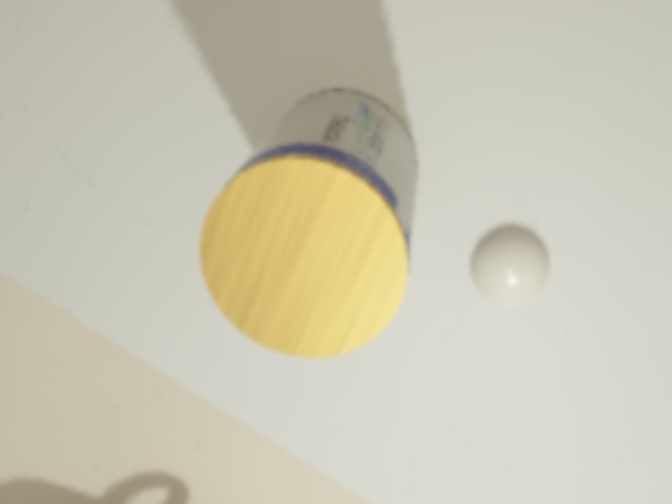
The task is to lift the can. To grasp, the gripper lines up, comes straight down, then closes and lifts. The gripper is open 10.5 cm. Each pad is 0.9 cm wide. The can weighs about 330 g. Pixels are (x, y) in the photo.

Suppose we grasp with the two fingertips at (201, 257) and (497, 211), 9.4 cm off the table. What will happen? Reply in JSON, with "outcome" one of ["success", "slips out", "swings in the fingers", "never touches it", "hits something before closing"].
{"outcome": "success"}
